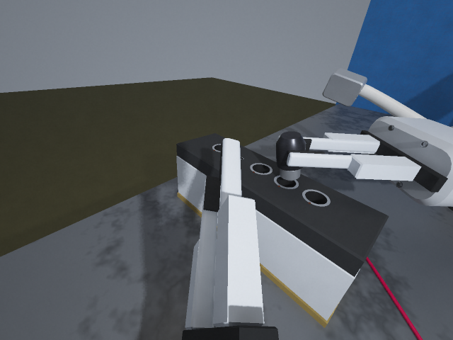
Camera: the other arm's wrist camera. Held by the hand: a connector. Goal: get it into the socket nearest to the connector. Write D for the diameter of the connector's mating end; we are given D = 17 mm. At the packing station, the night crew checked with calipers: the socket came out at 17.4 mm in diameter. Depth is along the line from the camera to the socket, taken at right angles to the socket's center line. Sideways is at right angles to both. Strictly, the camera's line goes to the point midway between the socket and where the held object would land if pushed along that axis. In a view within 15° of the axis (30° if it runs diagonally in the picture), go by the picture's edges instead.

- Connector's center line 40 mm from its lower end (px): (290, 135)
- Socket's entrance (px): (286, 181)
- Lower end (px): (289, 177)
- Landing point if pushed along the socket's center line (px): (288, 182)
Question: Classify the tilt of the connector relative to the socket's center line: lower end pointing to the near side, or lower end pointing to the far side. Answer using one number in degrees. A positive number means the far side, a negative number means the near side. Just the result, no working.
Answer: +6
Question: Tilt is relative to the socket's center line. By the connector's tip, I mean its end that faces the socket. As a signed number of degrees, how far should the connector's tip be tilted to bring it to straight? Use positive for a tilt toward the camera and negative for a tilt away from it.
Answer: +6°
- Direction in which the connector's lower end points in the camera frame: [0.14, 0.84, 0.53]
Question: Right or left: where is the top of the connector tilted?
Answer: left
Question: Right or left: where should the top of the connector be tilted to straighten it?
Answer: right
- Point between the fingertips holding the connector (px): (282, 149)
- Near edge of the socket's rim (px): (284, 186)
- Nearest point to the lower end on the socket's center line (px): (287, 176)
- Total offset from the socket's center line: 2 mm
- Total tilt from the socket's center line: 13 degrees
